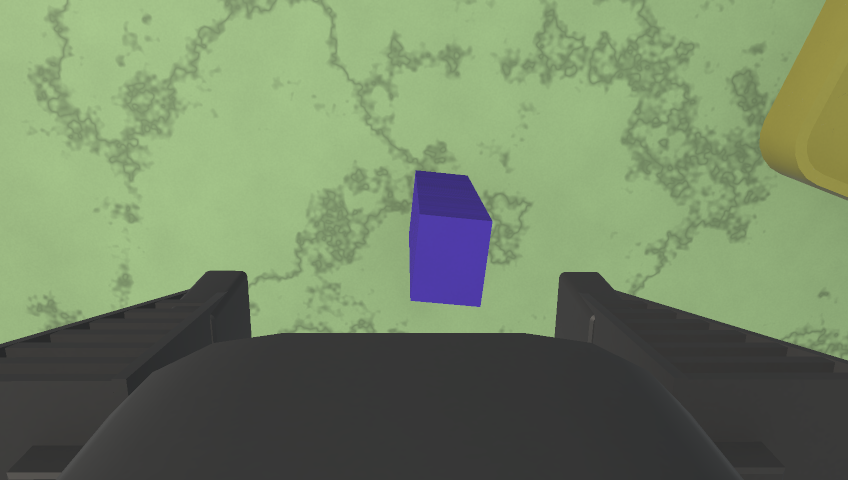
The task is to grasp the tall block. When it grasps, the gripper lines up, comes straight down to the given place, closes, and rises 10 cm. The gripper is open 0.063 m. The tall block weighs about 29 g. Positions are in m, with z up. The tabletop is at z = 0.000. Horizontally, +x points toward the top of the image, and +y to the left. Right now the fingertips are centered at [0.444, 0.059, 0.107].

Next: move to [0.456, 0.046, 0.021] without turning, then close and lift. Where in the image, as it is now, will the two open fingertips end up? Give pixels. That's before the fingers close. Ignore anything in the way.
[349, 183] and [537, 184]

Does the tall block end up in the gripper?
Yes

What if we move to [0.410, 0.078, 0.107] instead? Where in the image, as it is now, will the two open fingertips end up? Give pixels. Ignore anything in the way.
[176, 464] and [462, 462]

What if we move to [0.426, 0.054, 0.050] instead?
[317, 298] and [523, 299]

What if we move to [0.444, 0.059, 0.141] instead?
[197, 404] and [606, 403]

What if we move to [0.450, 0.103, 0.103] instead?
[42, 287] and [348, 288]
